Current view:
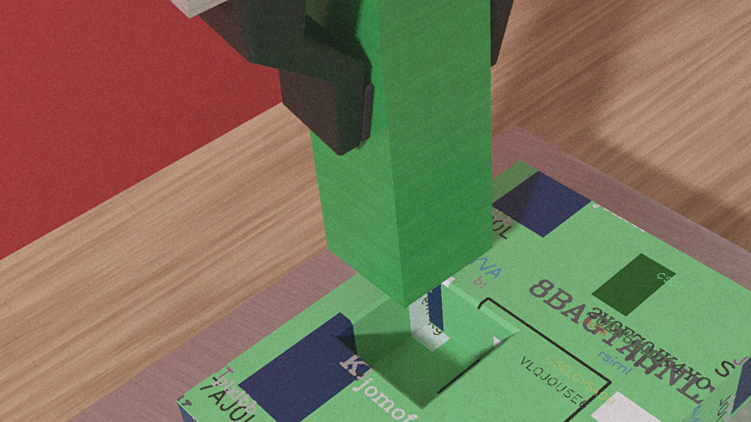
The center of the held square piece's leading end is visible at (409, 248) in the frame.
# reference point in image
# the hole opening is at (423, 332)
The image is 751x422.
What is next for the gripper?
Shift the held square piece 1.6 mm to the right and 12.0 mm nearer to the camera. Then guide it straight in.
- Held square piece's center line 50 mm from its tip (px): (394, 60)
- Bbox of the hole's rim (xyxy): [335, 269, 513, 404]
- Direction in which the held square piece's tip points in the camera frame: [0.08, 0.75, 0.66]
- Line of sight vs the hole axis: 41 degrees
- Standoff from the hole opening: 15.2 mm
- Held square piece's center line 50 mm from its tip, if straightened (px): (393, 63)
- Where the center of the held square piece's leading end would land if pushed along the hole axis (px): (413, 294)
